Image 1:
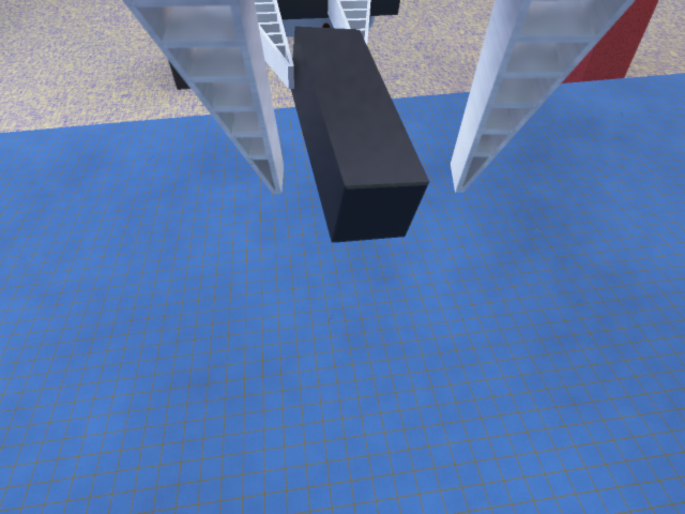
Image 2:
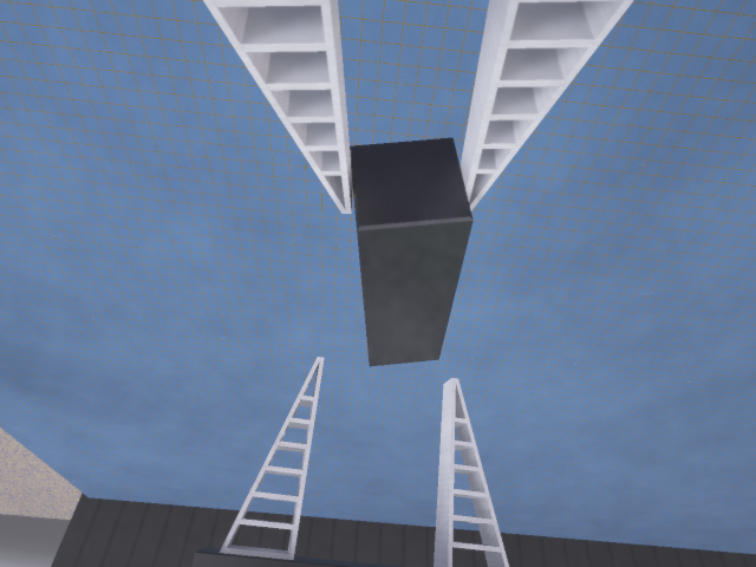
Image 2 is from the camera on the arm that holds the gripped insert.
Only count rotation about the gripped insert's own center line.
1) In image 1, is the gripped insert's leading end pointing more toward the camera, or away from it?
Toward
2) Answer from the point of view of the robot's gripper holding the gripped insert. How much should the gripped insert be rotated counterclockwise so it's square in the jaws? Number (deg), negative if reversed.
-5
